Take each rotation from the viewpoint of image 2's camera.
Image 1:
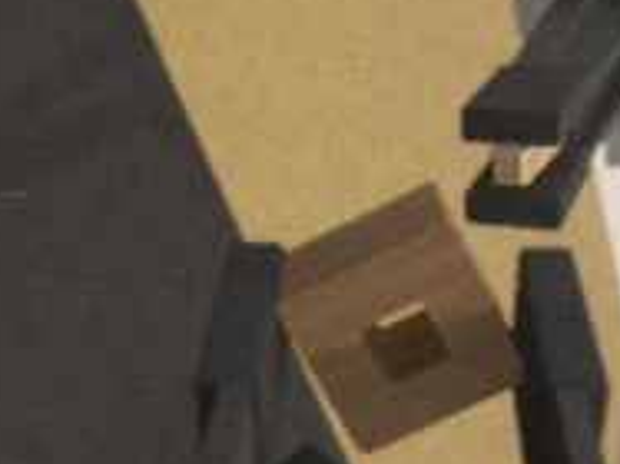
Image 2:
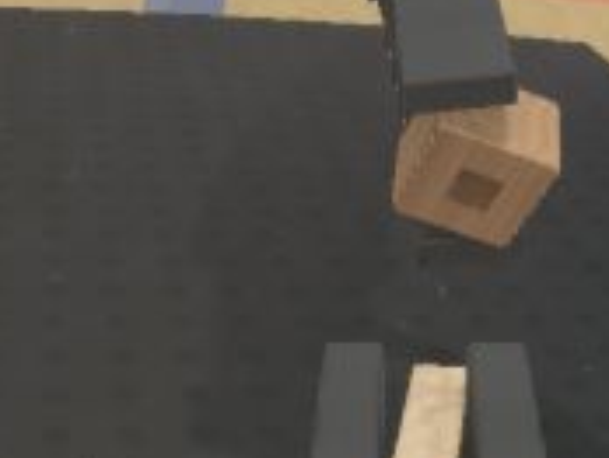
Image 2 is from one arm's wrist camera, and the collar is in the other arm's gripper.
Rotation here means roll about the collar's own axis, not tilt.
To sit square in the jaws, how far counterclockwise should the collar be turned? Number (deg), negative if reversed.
27
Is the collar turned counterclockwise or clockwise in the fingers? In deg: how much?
27° clockwise
